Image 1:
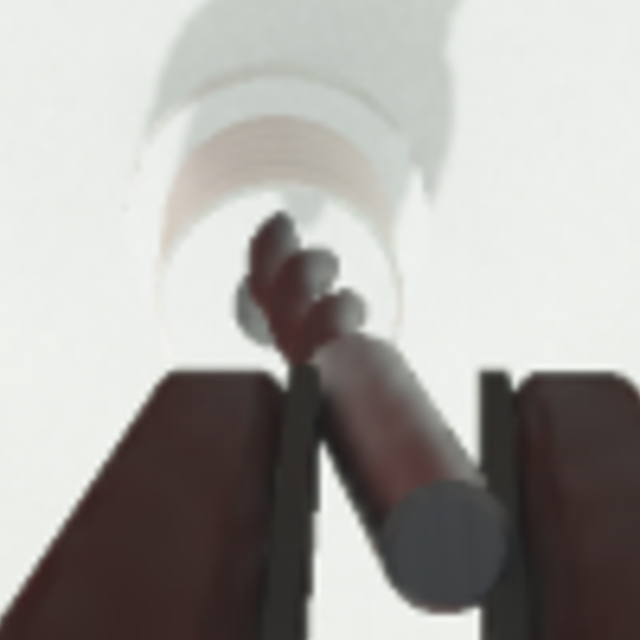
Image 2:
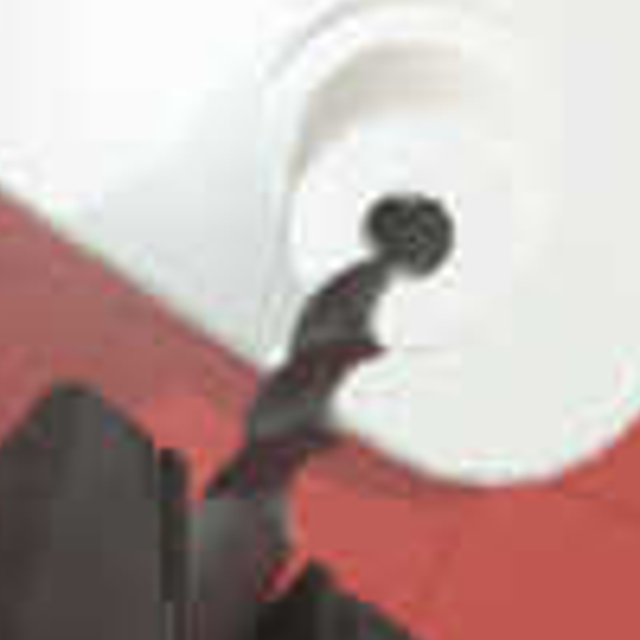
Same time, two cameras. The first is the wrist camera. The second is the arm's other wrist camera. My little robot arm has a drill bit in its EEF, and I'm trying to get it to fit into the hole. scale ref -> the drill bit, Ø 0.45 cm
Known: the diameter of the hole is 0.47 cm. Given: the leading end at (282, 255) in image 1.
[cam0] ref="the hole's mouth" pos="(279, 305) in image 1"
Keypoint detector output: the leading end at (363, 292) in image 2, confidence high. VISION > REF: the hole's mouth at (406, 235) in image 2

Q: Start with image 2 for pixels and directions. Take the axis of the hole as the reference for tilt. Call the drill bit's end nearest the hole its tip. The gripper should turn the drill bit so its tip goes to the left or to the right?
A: So the tip goes to the left.
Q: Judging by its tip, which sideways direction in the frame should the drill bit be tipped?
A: Left
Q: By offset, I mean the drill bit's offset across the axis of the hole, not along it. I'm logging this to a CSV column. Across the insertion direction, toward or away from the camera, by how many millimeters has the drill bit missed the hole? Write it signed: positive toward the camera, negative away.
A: -2.5
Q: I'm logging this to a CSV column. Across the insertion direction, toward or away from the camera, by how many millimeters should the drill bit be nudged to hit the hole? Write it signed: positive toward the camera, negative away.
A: 2.5
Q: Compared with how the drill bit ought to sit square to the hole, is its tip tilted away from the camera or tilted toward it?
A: Toward it
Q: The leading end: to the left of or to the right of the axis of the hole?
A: Left
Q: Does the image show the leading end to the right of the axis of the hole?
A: No
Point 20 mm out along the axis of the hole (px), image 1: (283, 435)
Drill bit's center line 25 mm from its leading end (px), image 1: (339, 357)
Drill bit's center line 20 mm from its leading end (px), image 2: (287, 444)
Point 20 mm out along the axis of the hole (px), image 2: (399, 370)
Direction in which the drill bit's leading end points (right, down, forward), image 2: [0.19, -0.30, 0.93]
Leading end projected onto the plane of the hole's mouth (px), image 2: (364, 280)
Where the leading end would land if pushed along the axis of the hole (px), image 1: (281, 244)
